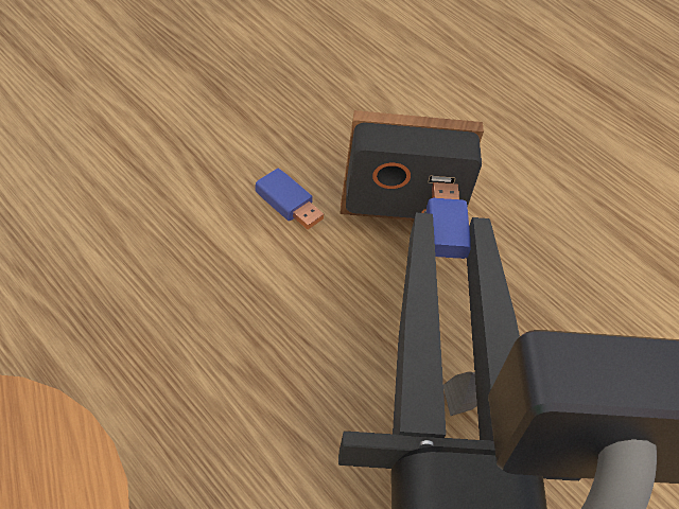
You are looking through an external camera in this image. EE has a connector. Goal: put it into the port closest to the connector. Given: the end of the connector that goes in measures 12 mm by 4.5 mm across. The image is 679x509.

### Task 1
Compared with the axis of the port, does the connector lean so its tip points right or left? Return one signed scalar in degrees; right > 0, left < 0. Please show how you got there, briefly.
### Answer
Tip at (444, 185)
30 mm back along its center line: (448, 234)
If it were straight, that would be at (448, 234)
The difference has a component of 0.8 px right
At about 2.2 px/mm, that's 0.8 / 2.2 = 0.4 mm
Its rear end leans asin(0.4 / 30) = 1° that way, so its tip points left
Answer: -1
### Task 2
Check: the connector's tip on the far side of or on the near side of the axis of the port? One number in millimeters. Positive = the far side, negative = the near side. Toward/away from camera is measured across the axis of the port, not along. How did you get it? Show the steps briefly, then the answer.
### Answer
Tip at (444, 185), port at (441, 180)
Gap along the axis ≈ 5.5 mm
Pushed straight in, it lands at (444, 177)
Its miss has a component of 2.6 px to the near side
Scale that way ≈ 1.39 px/mm
Offset = 2.6 / 1.39 = 1.9 mm
Answer: -1.9
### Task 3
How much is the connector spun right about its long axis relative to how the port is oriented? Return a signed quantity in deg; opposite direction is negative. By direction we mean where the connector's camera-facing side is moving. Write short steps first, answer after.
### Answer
Across its tip, its midline runs from (432, 185) to (457, 186)
Matched to the port, that would run from (432, 185) to (457, 186)
So it's rolled about 0°
Answer: 0
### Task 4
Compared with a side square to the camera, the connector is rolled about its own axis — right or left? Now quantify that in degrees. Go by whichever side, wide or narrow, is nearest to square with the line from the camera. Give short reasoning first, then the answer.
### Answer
Across its tip, its midline runs from (432, 185) to (457, 186)
Square to the camera, that would run from (432, 187) to (457, 184)
So it's rolled about 14° right
Answer: 14 degrees right
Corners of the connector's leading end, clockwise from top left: (433, 181), (458, 183), (456, 189), (431, 188)
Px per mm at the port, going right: 2.1
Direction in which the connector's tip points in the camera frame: [0.02, -0.81, 0.59]
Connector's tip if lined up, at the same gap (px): (442, 188)
